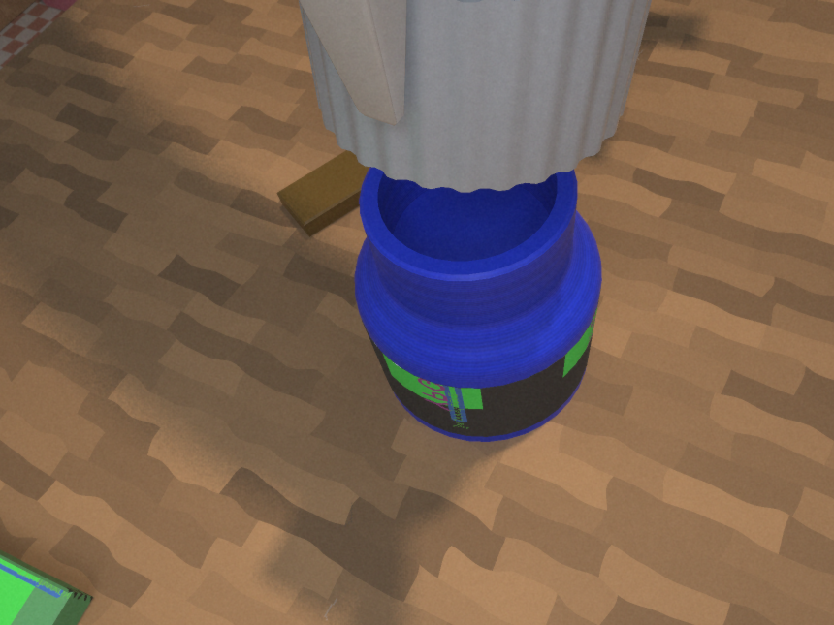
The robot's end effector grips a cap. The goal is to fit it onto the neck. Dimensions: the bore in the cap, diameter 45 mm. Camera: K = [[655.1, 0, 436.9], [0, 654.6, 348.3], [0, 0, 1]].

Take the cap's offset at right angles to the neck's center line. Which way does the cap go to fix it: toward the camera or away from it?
Away from the camera, 2.7 mm.
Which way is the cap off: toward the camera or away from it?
Toward the camera, 2.7 mm.
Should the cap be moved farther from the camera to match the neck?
Yes
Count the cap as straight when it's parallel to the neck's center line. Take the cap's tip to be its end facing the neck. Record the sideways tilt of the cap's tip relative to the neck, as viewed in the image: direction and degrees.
Left, 6°
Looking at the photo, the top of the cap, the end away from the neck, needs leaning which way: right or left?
left
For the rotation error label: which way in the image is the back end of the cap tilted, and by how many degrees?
Right, 6°
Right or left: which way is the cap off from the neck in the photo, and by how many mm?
Right, 2.6 mm
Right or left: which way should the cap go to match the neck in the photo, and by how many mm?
Left, 2.6 mm
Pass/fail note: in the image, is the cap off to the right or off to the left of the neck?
Off to the right
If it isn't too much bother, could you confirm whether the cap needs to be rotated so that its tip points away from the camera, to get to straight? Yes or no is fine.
Yes
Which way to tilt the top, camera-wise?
Toward the camera.
